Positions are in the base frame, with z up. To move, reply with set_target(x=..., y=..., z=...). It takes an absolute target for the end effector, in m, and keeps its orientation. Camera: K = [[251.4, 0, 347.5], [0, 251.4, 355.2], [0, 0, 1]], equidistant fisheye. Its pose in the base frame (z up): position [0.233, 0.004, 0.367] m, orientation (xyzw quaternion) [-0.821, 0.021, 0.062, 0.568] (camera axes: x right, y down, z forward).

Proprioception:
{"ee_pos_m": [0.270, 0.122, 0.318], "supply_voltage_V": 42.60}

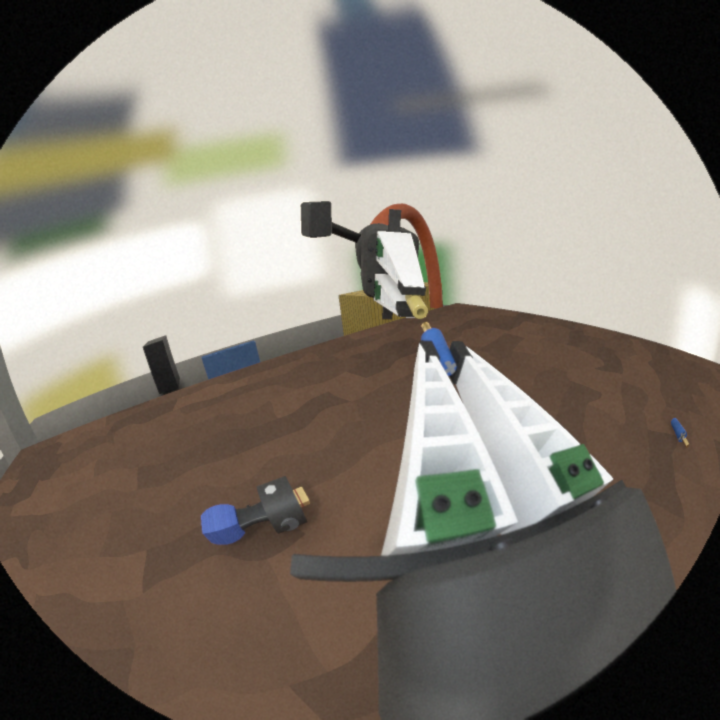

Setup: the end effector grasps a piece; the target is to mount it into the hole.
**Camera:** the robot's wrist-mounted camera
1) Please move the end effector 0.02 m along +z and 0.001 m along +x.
set_target(x=0.271, y=0.122, z=0.338)
